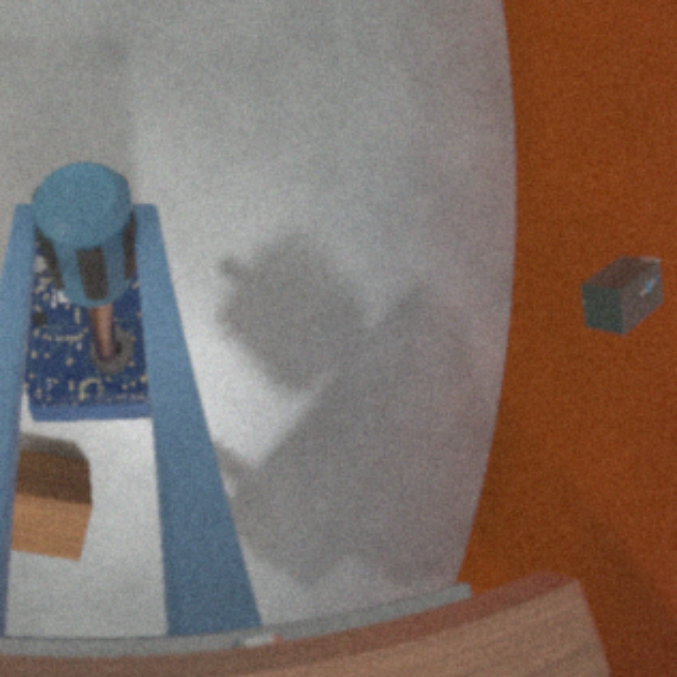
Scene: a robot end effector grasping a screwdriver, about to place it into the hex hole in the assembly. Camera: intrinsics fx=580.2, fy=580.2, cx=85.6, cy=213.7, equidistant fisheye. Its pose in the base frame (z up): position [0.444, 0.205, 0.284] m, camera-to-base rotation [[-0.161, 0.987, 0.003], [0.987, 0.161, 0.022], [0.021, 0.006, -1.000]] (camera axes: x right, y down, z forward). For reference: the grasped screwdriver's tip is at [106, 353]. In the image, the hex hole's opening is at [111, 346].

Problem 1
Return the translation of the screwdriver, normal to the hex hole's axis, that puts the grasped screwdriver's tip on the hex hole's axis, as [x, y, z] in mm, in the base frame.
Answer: [-3.8, 1.5, -2.1]
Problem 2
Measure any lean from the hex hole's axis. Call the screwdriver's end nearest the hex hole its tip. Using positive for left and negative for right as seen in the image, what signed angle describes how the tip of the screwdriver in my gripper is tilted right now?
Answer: -5.1°
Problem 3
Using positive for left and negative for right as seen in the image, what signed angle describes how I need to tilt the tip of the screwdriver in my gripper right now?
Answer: 5.1°
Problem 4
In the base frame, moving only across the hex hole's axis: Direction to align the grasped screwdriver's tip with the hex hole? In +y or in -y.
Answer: +y
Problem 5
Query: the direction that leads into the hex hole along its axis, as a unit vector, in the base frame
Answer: [0.51, 0.09, -0.86]
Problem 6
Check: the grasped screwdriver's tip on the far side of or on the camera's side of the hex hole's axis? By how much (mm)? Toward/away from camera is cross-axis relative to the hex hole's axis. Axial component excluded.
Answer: Camera's side, 4.4 mm
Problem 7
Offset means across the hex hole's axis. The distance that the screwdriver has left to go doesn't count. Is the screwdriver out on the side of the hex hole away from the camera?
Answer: No
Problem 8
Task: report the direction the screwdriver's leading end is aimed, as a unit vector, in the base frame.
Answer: [0.50, 0.18, -0.85]
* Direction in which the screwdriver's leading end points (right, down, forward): [0.08, 0.52, 0.85]
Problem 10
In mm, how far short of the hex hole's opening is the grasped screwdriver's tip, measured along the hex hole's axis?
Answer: Can't tell exactly at this size: about 0 to 19 mm. A closer look would settle it.
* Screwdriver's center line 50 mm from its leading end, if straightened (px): [113, 307]
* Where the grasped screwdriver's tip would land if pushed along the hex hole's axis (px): [106, 356]
